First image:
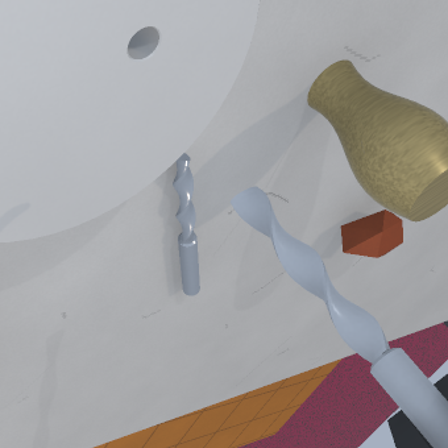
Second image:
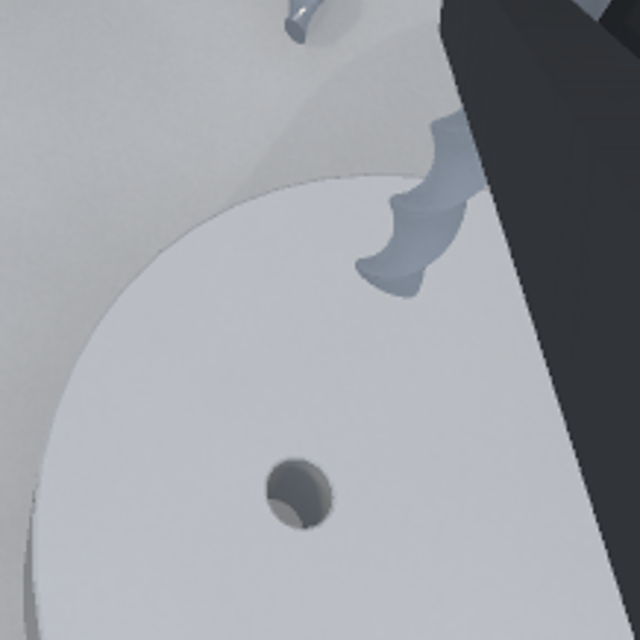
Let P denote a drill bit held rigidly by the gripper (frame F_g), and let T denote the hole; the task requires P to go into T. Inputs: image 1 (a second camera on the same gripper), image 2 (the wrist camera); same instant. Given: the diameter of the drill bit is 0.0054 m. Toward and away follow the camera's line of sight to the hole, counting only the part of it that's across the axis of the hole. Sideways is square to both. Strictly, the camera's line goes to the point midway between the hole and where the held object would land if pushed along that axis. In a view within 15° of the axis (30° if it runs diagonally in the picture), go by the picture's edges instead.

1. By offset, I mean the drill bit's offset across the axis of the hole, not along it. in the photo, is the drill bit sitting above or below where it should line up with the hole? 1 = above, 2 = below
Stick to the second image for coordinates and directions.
1

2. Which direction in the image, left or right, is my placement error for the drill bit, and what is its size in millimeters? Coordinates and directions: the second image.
Right, 4 mm

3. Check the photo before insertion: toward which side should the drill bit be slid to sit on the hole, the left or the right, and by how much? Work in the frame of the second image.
The left, 4 mm

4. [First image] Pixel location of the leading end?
(244, 194)

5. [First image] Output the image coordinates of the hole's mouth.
(144, 44)

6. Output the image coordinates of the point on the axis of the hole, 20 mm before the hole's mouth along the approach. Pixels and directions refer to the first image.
(212, 120)

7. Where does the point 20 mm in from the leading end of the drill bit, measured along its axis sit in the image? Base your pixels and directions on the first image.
(320, 284)

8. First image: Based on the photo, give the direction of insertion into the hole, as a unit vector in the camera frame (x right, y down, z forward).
[-0.52, -0.73, 0.44]

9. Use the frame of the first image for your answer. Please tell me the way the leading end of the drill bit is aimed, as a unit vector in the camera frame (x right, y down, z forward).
[-0.52, -0.73, 0.44]

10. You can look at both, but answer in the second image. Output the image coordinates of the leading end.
(386, 277)

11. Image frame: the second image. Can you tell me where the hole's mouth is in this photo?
(300, 492)

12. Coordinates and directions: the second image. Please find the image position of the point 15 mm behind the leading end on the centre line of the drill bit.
(428, 207)

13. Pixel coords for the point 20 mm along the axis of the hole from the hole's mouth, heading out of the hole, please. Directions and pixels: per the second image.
(341, 431)

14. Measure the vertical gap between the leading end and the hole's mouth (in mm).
28

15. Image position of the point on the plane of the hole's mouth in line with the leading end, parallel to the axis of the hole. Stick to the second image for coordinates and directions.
(325, 379)

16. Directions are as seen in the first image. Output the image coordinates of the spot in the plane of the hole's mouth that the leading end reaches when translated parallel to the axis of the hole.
(154, 90)
